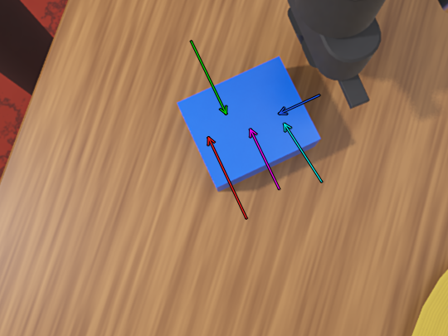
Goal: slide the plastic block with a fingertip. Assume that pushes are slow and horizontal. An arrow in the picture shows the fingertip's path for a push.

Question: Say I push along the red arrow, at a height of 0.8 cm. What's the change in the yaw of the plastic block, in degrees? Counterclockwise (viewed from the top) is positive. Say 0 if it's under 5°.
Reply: -43
